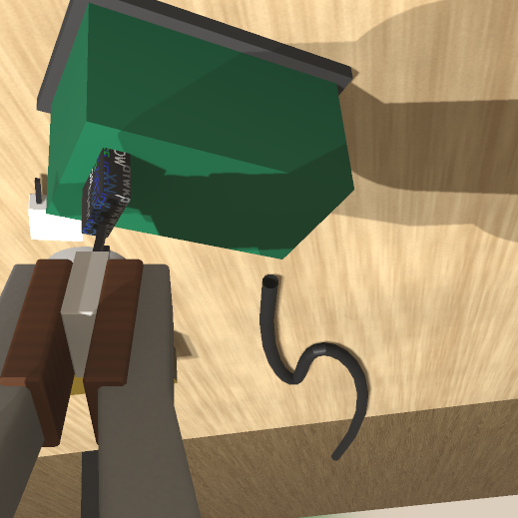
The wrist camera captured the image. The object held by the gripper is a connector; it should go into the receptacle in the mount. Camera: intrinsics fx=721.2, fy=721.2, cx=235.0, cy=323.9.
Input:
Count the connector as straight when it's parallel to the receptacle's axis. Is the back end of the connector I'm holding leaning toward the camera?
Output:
Yes.

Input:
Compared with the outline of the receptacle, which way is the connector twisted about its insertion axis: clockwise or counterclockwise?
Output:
It's twisted counterclockwise.

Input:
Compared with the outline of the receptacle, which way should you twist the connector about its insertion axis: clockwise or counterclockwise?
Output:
Twist it clockwise.

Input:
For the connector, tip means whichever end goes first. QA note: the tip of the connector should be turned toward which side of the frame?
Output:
Left

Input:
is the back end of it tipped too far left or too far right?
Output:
left

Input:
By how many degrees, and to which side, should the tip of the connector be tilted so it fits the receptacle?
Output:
7° to the left

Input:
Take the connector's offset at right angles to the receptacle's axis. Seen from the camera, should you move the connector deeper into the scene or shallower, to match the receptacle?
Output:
Deeper

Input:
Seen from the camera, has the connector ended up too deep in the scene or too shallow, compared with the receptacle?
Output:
Too shallow
